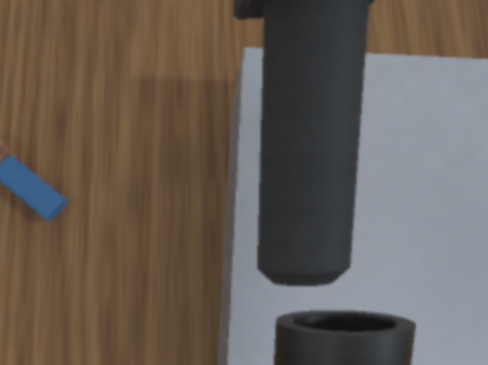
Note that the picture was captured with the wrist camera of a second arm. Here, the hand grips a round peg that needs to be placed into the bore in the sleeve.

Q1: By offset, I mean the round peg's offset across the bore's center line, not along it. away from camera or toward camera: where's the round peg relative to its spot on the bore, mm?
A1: toward camera, 3.8 mm
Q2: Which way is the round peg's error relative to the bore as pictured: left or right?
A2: Left
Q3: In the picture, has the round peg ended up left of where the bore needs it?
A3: Yes
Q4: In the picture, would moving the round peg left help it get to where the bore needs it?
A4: No
